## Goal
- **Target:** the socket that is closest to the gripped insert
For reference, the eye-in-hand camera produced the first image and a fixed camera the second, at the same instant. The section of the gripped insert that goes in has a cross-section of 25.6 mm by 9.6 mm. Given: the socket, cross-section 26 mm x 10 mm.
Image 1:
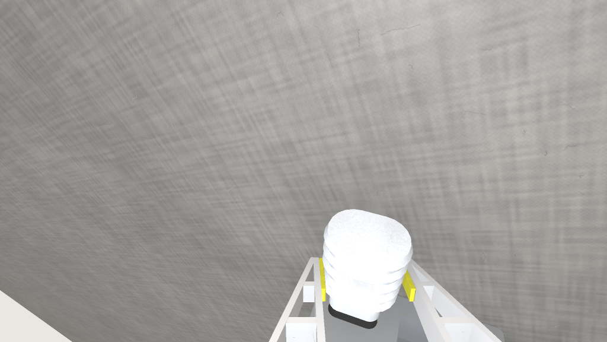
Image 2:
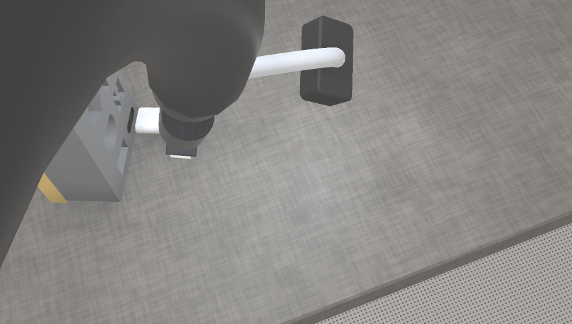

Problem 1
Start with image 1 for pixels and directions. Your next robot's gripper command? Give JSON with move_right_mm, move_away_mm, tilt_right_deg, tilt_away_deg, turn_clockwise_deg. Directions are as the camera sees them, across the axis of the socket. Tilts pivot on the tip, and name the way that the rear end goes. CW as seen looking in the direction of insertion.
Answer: {"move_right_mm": 0.0, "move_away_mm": 0.1, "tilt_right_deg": 0, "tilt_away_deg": 0, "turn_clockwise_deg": 0}

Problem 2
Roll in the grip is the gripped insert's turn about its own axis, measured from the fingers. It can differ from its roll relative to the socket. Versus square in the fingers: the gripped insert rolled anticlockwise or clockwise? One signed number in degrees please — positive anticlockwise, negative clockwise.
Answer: -20.2
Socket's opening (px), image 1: (352,313)
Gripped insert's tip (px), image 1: (353,307)
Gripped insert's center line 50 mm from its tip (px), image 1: (365,247)
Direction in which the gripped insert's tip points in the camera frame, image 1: [0.00, 0.76, 0.65]
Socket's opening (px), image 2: (130,120)
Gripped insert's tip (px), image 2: (138,120)
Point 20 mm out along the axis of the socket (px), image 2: (152,120)
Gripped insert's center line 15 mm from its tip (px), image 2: (154,120)
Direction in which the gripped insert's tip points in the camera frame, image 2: [-1.00, -0.02, 0.08]
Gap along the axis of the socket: 7 mm
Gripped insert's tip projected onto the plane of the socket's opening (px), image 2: (130,120)
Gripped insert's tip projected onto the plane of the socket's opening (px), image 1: (352,313)
